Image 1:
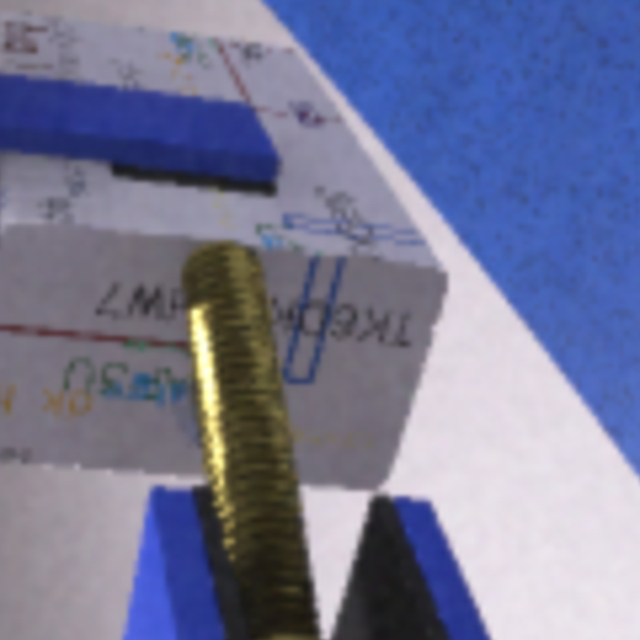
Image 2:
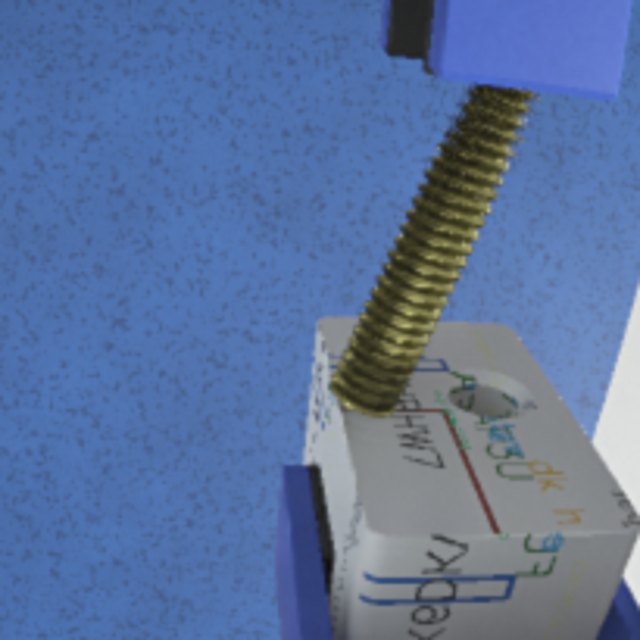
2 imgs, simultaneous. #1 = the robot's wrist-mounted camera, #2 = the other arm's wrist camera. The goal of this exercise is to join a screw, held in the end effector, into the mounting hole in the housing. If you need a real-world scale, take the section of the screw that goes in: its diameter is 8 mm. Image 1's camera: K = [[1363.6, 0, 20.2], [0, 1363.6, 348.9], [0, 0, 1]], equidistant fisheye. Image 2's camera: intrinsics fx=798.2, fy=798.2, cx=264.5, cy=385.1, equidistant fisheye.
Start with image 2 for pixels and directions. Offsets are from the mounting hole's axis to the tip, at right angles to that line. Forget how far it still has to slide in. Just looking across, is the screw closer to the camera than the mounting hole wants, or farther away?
closer

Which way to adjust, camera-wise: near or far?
Far.

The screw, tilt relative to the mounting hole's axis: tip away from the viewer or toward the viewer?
toward

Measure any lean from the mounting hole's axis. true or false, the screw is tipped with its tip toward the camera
true

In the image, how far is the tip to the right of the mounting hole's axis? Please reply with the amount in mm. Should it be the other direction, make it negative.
-13.7

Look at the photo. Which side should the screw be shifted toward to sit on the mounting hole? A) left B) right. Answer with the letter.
B

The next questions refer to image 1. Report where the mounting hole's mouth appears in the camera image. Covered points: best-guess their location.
x=229, y=404

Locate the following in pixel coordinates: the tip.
x=221, y=268

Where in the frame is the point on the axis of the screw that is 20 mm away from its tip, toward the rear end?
x=244, y=429

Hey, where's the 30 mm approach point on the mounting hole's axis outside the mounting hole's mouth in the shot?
x=283, y=593

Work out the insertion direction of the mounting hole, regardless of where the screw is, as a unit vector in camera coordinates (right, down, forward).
[-0.03, -0.50, 0.87]

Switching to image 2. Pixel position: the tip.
x=360, y=398

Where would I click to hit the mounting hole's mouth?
x=486, y=392

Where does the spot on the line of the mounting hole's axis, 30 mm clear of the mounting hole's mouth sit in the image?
x=533, y=136

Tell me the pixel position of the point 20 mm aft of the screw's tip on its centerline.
x=439, y=230

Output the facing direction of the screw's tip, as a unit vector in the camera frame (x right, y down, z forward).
[-0.35, 0.83, 0.44]

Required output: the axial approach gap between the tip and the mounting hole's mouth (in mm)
1.2 mm

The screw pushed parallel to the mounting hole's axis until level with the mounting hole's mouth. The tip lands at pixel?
x=359, y=408

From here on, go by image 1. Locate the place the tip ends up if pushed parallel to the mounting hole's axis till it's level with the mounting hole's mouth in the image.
x=219, y=262

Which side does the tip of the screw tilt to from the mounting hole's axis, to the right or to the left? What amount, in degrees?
right, 7°

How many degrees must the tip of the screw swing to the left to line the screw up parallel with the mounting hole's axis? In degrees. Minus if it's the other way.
7
